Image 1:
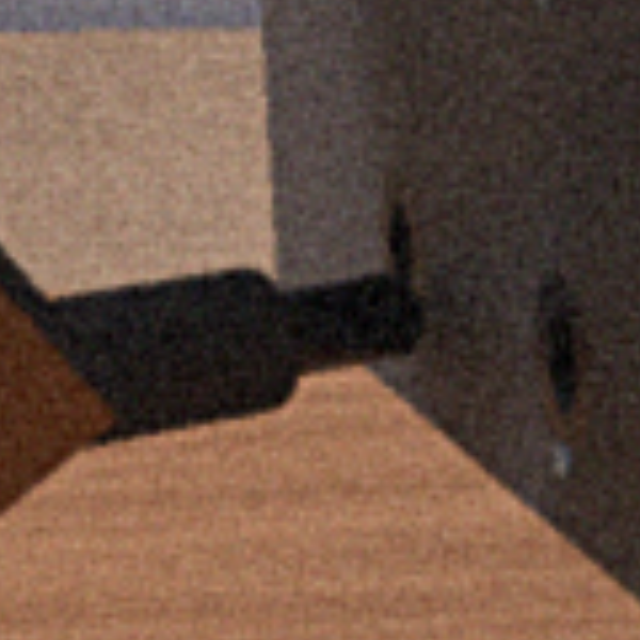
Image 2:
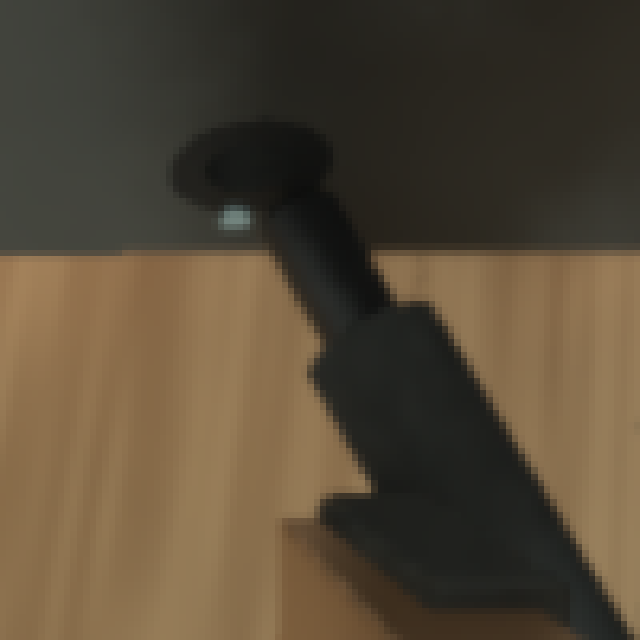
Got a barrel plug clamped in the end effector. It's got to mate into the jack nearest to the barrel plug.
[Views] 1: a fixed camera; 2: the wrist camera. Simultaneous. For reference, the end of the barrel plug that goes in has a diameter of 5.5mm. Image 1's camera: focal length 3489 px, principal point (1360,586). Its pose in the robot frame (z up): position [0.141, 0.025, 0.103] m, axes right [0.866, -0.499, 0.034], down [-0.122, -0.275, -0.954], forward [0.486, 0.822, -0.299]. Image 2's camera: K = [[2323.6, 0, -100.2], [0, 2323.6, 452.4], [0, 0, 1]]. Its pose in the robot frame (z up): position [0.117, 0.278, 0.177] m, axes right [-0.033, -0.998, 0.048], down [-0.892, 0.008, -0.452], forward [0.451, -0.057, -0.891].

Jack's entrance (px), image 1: (402,248)
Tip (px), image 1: (405,312)
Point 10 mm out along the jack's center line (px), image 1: (244,259)
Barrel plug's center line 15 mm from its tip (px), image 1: (200,349)
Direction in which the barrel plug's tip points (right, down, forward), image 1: [0.63, -0.21, 0.75]
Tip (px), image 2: (292,207)
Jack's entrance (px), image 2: (250,167)
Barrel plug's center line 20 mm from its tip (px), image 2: (441,461)
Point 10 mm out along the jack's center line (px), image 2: (266,302)
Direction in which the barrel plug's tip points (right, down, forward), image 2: [-0.39, -0.83, 0.40]
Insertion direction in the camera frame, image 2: [-0.03, -0.89, 0.45]
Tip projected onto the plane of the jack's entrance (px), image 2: (290,196)
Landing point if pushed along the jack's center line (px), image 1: (418,311)
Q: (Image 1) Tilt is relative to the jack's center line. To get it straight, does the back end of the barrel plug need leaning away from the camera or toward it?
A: Away from the camera
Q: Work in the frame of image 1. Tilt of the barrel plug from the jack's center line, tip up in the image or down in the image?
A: Up
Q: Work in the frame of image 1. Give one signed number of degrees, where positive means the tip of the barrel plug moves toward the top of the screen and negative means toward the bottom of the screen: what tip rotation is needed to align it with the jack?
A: -4
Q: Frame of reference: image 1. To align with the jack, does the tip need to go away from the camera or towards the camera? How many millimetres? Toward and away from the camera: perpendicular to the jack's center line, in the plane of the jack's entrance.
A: Away, 2.4 mm
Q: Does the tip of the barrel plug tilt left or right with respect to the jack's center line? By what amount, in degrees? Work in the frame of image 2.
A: Left, 21°
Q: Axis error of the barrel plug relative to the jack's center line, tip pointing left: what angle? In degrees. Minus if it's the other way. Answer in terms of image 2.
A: 21
